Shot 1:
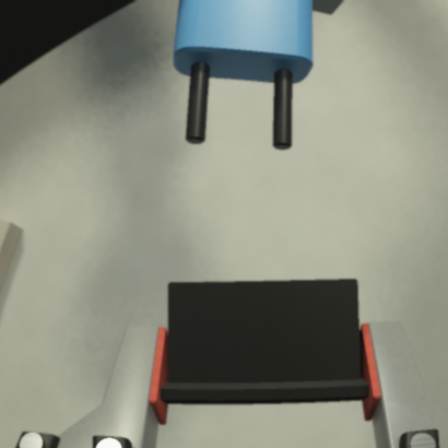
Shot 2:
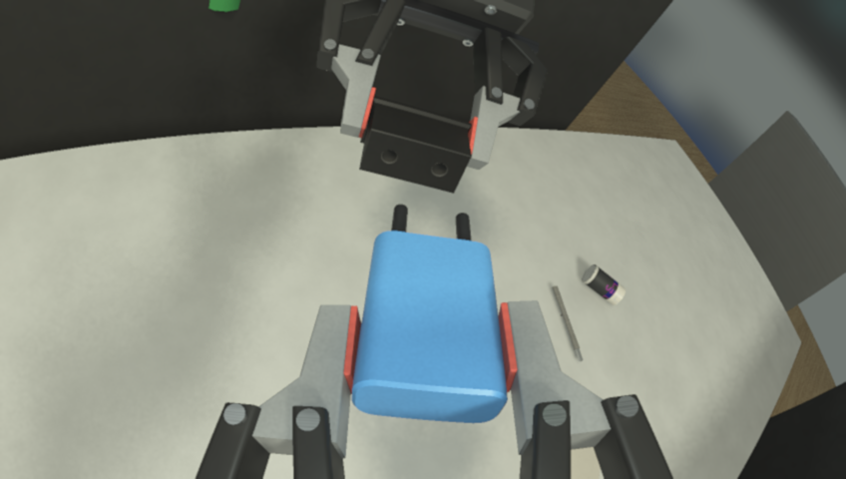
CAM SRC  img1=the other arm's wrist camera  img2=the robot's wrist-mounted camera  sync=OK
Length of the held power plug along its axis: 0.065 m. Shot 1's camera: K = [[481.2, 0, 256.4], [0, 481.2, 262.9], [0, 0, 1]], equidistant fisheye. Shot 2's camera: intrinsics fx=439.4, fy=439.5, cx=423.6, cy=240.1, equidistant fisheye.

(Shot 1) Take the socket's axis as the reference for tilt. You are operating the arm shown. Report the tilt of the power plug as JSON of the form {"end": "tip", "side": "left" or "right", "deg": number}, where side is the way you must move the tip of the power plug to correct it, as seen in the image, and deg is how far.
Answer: {"end": "tip", "side": "right", "deg": 3}

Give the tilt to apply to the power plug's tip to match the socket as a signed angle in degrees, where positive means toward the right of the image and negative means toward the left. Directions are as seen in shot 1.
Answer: +3°

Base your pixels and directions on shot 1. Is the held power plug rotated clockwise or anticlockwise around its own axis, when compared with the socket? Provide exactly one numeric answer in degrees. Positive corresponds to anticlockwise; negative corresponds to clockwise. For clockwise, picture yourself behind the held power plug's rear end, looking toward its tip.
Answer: 9

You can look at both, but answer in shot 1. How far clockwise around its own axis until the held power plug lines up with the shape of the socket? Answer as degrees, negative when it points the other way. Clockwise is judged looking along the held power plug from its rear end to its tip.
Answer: 9

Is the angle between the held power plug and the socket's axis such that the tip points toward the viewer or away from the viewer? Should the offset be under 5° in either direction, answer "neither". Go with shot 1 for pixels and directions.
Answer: neither

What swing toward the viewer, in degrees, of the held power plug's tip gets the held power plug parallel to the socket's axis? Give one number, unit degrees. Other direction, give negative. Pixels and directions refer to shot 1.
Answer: 3

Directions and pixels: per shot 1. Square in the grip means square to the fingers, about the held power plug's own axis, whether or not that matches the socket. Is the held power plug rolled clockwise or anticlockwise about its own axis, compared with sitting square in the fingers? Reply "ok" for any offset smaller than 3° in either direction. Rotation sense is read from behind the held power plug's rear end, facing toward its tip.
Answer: Clockwise

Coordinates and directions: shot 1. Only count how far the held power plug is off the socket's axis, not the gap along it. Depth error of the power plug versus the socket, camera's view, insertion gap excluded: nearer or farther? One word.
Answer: nearer

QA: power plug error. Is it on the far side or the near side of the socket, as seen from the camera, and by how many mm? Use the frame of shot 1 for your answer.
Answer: Near side, 3.7 mm

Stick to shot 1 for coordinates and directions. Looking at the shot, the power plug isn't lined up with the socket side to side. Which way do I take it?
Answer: Right

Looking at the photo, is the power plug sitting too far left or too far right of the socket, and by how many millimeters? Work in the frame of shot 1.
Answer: Too far left, 4.6 mm
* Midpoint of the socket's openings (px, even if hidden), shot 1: (262, 284)
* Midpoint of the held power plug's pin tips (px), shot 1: (239, 144)
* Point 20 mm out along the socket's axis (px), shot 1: (260, 192)
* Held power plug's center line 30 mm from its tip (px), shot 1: (244, 27)
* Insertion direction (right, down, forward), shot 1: [0.02, 0.99, -0.12]
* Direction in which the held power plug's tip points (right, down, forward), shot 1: [-0.03, 1.00, -0.07]
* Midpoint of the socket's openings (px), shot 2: (414, 163)
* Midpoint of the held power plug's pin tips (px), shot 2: (431, 212)
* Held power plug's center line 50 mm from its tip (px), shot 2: (430, 349)
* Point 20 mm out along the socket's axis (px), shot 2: (414, 198)
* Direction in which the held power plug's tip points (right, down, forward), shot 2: [0.02, -0.65, 0.76]
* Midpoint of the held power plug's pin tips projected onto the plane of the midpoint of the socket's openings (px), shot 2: (429, 158)
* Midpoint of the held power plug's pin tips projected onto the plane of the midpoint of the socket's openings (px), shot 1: (240, 283)

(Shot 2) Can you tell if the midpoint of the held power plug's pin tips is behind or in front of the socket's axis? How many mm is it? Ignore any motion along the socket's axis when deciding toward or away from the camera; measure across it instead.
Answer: In front, 2.2 mm

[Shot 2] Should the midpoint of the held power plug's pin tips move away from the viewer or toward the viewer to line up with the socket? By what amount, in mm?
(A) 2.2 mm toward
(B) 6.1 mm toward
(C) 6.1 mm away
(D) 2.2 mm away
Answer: D
